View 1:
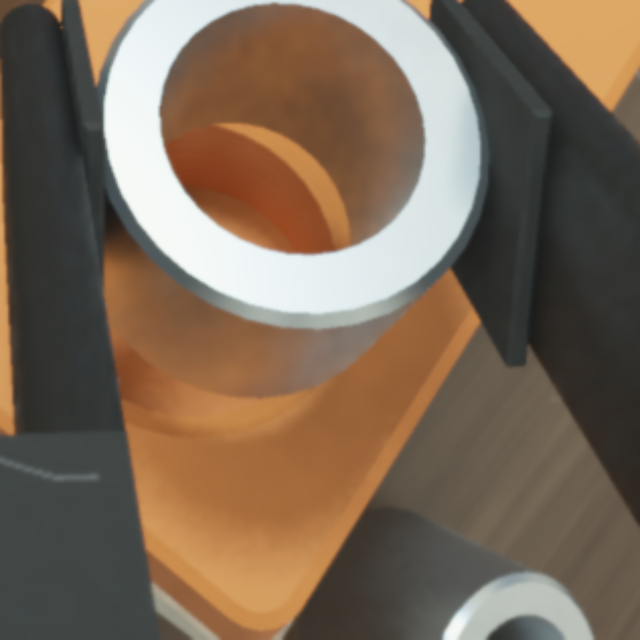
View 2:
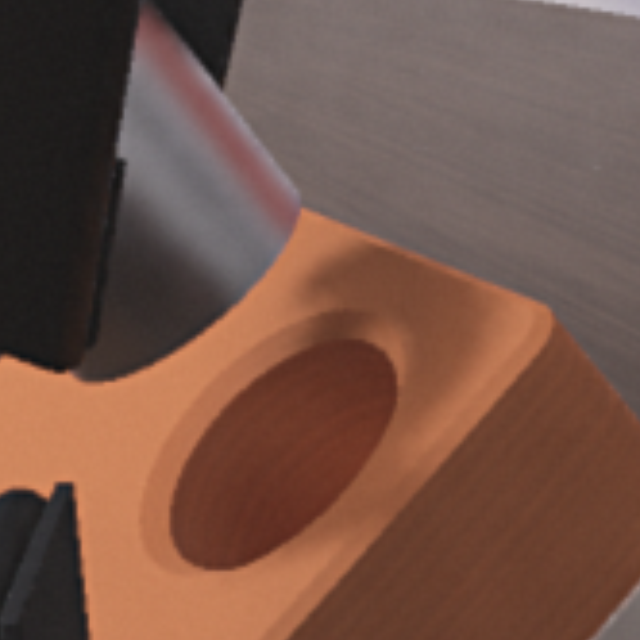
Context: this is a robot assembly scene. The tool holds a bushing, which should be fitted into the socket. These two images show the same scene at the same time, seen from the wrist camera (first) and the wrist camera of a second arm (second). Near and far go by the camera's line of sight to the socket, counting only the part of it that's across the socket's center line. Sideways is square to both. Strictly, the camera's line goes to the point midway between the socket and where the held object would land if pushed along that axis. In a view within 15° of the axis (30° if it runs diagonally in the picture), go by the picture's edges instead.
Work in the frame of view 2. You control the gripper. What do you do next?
Swing the bushing's rear end 5° toward the bottom of the picture and 3° nearer to the camera, pivoting on its leading end. Move the bushing 5 mm toward the bottom of the picture. Then guide it straight in.
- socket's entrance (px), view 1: [186, 254]
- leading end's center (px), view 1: [239, 227]
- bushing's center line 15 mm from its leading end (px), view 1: [270, 164]
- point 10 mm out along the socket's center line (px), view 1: [187, 220]
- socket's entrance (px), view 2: [266, 437]
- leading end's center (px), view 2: [180, 278]
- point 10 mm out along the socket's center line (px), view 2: [197, 369]
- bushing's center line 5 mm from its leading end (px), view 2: [146, 236]
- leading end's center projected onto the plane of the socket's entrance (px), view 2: [300, 400]
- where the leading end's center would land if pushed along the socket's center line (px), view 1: [230, 286]
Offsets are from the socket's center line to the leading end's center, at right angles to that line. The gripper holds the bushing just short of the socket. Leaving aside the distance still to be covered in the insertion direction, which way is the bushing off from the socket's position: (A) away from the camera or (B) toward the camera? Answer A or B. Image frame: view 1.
B
